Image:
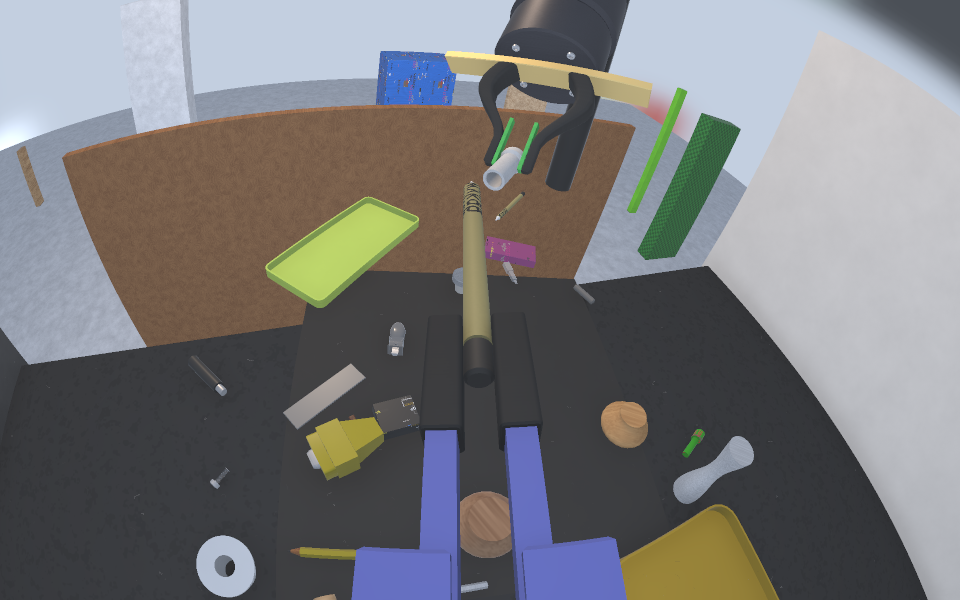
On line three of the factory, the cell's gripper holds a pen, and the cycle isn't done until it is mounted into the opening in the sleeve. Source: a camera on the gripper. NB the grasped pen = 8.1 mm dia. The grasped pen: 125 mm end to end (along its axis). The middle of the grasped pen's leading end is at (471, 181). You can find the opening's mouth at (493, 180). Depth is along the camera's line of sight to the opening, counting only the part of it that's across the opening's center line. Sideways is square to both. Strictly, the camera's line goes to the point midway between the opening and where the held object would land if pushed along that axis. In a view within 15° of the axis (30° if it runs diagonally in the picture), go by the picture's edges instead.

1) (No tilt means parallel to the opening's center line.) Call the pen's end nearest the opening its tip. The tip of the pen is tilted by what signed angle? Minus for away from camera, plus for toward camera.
-20°

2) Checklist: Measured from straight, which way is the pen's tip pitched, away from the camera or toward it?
The tip is pitched 20° away from the camera.

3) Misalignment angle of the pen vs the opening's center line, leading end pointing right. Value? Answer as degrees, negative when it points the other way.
-17
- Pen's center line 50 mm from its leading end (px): (473, 230)
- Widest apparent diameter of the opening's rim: 17 px
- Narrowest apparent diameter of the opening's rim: 14 px
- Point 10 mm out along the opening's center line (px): (485, 188)
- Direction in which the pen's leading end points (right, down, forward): [-0.03, -0.64, 0.77]
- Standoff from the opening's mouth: 7.0 mm
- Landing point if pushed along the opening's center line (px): (477, 176)
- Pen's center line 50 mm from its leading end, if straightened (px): (419, 232)
